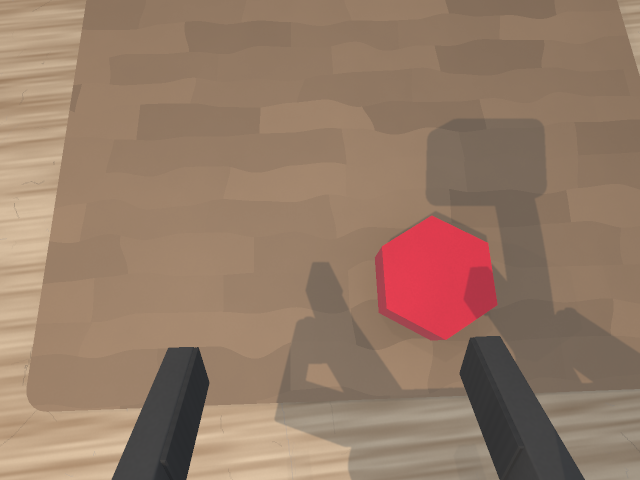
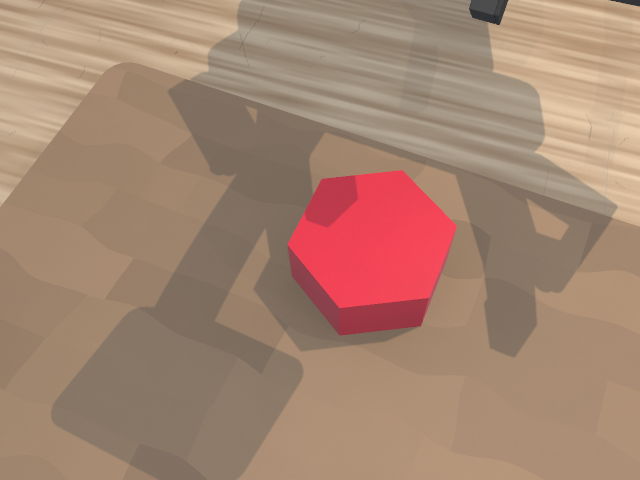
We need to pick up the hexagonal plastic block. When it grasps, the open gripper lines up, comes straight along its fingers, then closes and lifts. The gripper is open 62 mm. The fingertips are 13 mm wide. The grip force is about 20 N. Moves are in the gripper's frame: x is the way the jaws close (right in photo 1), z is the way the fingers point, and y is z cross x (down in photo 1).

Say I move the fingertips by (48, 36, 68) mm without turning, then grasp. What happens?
It's held firmly, and lifts cleanly.

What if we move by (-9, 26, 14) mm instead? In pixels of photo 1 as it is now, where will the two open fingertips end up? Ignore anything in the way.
(202, 380) and (403, 373)

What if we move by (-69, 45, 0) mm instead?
(6, 467) and (210, 459)

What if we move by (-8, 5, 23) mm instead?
(196, 311) and (406, 303)

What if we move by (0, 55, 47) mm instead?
(254, 353) and (401, 347)

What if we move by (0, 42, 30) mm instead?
(245, 367) and (414, 361)

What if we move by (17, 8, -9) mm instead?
(277, 418) and (545, 408)

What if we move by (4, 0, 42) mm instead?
(246, 257) and (435, 251)

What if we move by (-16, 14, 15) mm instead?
(169, 354) and (381, 346)
